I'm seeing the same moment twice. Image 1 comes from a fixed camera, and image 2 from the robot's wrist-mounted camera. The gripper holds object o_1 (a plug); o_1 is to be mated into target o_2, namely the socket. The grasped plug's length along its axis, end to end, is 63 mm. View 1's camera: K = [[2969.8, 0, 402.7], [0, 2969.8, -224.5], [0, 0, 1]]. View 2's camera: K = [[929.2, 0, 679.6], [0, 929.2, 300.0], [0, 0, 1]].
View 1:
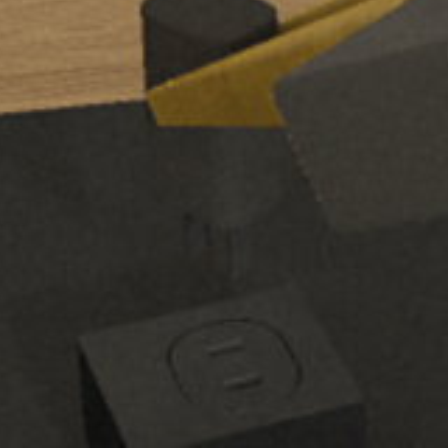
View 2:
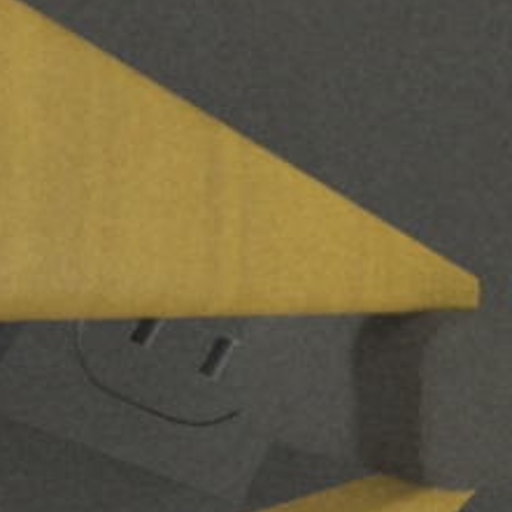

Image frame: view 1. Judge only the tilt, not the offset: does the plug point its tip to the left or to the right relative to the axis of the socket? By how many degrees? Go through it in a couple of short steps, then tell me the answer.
Tip at [219, 261]
50 mm back along its center line: [210, 60]
If it were straight, that would be at [207, 60]
The difference has a component of 3.3 px to the right
At about 4.86 px/mm, that's 3.3 / 4.86 = 0.7 mm
Its back end leans asin(0.7 / 50) = 1° that way, so its tip points to the left
Final answer: left, 1°
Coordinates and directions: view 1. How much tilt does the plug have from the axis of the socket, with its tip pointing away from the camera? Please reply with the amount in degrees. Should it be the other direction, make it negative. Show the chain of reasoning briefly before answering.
Tip at [219, 261]
50 mm back along its center line: [210, 60]
If it were straight, that would be at [207, 60]
The difference has a component of 0.1 px further from the camera
At about 2.51 px/mm, that's 0.1 / 2.51 = 0.0 mm
Its back end leans asin(0.0 / 50) = 0° that way
Final answer: 0
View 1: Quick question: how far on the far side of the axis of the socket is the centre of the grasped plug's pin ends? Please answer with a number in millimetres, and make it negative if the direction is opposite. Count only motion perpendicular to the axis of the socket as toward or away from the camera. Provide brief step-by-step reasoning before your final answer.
View 1: tip at [219, 261], socket at [233, 365]
View 2: tip at [276, 361], socket at [184, 340]
Let g be the gap along the axis, d the offset away from view 1's camera, and s the offset to the right in view 1
s ≈ -1.8 mm
In view 1 it looks 21.8 mm out along the axis: 0.8 g + 0.6 d = 21.8
In view 2 it looks 1.8 mm across the axis (down is positive): 0.59 d + 0.81 s = 1.8
Solving: g = 23.1 mm, d = 5.5 mm
Final answer: 5.5
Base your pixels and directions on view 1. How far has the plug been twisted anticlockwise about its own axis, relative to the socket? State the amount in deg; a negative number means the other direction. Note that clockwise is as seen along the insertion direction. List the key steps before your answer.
Across its tip, its midline runs from [209, 268] to [229, 255]
Matched to the socket, that would run from [205, 265] to [233, 258]
So it's rolled about 28° anticlockwise
Final answer: 28
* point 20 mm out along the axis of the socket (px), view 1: [229, 288]
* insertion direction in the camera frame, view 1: [0.02, 0.90, 0.43]
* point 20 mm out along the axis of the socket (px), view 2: [234, 345]
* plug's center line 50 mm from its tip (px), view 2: [458, 389]
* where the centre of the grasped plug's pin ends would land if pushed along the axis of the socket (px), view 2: [215, 354]
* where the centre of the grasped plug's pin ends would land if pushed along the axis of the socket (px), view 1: [224, 350]
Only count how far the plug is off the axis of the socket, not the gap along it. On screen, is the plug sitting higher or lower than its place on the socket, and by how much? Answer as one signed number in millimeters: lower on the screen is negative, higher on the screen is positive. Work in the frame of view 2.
-1.8 mm
